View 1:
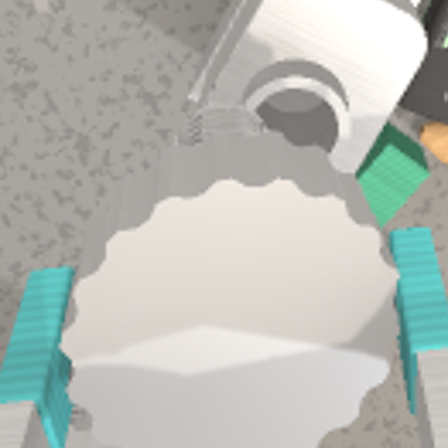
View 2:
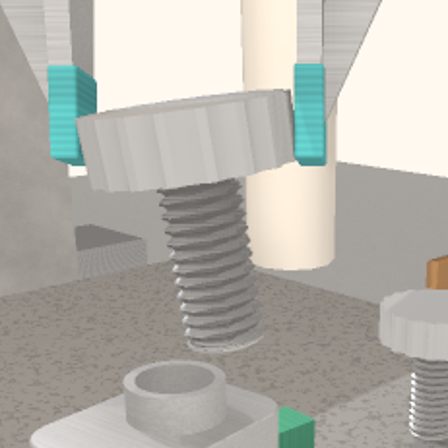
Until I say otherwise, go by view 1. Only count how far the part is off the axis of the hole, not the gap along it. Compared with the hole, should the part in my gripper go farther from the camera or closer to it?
It should go farther from the camera.

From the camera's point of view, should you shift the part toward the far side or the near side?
The far side

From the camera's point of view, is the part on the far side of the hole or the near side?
The near side

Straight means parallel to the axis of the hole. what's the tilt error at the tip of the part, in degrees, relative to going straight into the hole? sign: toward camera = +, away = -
-1.6°

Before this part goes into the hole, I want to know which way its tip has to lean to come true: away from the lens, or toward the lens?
Toward the lens

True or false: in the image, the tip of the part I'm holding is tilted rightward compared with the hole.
False

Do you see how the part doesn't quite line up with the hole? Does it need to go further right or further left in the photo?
It needs to go further right.

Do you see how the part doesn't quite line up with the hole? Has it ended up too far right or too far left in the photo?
It's ended up too far left.

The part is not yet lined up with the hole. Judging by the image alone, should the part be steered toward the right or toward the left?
Toward the right
